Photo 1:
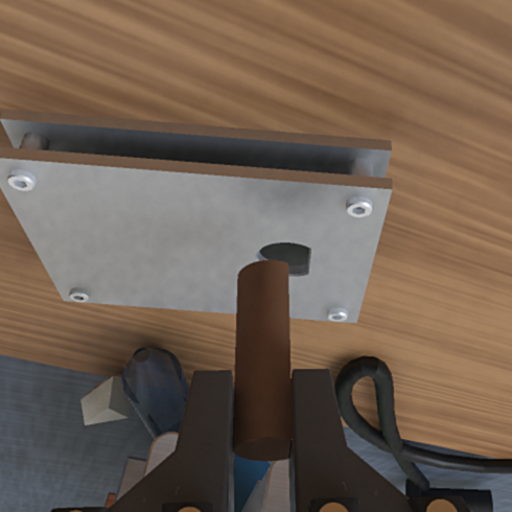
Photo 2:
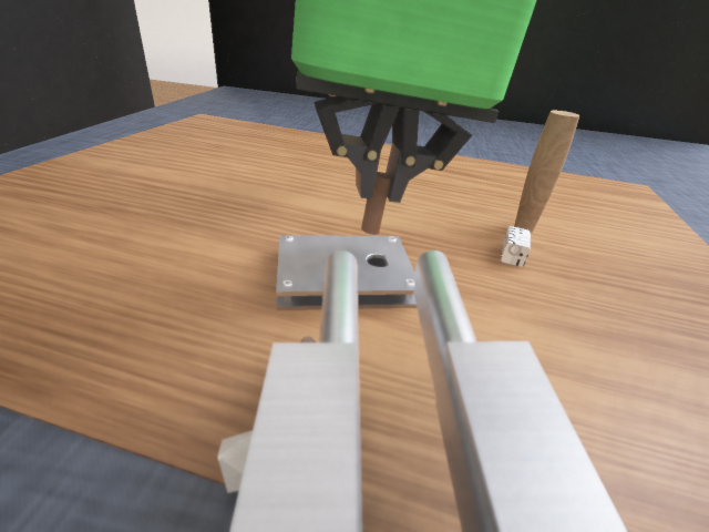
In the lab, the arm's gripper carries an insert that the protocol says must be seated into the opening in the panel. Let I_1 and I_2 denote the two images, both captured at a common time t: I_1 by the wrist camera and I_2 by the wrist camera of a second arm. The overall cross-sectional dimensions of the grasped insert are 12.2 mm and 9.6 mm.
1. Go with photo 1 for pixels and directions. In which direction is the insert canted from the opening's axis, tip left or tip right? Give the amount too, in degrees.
5° left

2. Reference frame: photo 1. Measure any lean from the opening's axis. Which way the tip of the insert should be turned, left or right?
It should be turned to the right.

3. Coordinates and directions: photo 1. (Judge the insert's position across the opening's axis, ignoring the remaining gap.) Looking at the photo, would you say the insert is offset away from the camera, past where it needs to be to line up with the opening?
No

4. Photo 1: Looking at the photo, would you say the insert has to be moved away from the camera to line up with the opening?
Yes

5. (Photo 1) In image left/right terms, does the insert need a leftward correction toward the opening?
No

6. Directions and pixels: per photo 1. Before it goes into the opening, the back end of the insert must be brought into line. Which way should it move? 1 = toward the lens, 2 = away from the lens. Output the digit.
2

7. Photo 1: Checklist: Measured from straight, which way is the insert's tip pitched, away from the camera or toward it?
The tip is pitched 2° away from the camera.
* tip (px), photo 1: (269, 276)
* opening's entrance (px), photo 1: (288, 260)
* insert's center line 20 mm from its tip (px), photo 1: (269, 375)
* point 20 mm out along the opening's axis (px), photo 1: (281, 345)
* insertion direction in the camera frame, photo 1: [0.05, -0.82, 0.57]
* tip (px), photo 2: (371, 230)
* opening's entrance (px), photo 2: (378, 260)
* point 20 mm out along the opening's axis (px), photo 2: (382, 229)
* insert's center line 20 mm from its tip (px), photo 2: (378, 197)
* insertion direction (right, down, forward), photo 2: [-0.08, 0.82, 0.56]
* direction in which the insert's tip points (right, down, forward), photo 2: [-0.17, 0.84, 0.51]
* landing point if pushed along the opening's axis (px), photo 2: (369, 247)
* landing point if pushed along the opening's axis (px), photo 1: (274, 224)
